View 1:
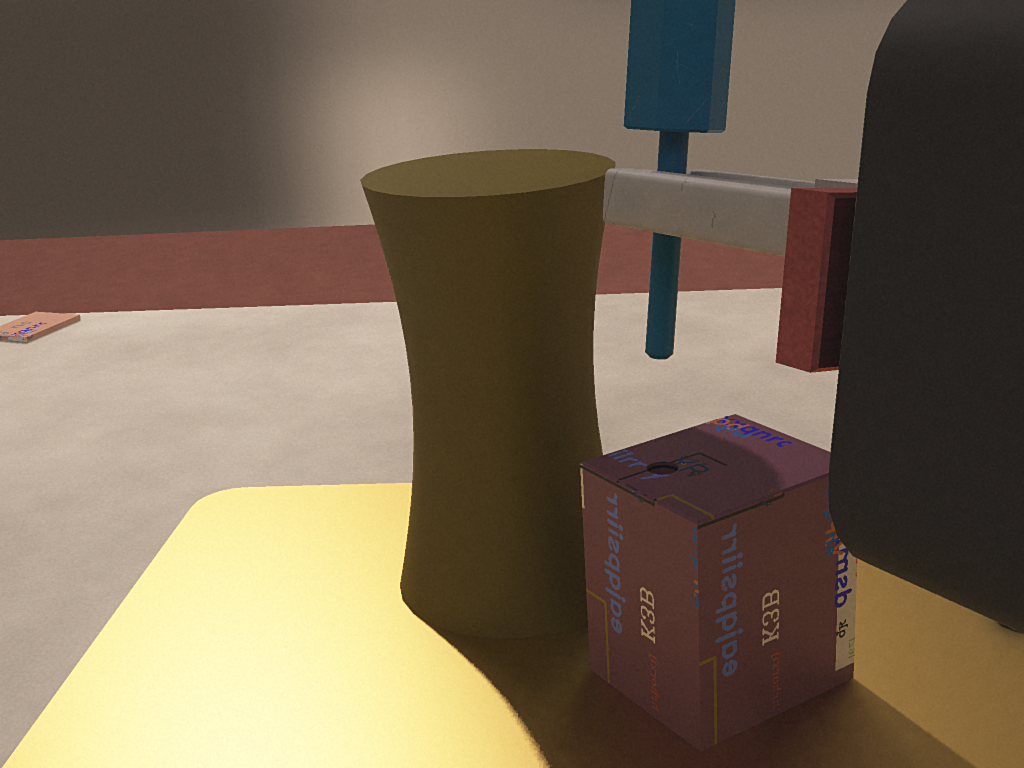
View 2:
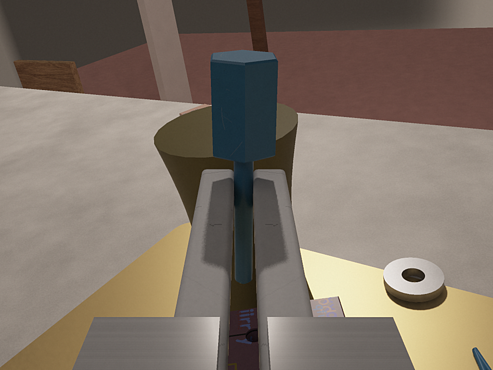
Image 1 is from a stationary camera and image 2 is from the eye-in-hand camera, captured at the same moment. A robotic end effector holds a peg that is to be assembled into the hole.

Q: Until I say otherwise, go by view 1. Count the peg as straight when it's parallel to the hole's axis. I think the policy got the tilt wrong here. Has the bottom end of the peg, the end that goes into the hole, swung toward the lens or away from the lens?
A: toward

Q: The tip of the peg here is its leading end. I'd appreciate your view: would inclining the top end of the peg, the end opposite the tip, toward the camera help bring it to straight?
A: Yes
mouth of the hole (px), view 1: [662, 468]
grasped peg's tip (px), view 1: [658, 357]
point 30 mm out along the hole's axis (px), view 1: [658, 313]
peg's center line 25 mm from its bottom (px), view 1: [668, 218]
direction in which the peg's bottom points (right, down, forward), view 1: [-0.04, 0.97, 0.22]
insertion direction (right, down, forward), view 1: [0.06, 0.94, 0.33]
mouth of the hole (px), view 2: [254, 335]
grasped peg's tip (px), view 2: [243, 280]
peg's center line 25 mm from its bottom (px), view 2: [243, 203]
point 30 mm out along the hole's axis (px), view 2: [240, 257]
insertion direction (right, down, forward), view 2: [0.15, 0.87, 0.46]
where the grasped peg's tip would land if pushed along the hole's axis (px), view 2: [253, 335]
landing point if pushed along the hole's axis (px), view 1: [661, 468]
